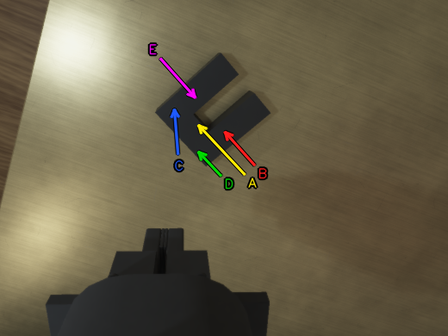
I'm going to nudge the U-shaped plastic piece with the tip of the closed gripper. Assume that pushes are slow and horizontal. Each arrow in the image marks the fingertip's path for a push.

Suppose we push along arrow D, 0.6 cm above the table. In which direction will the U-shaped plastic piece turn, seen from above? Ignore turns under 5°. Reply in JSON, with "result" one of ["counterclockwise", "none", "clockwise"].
{"result": "clockwise"}
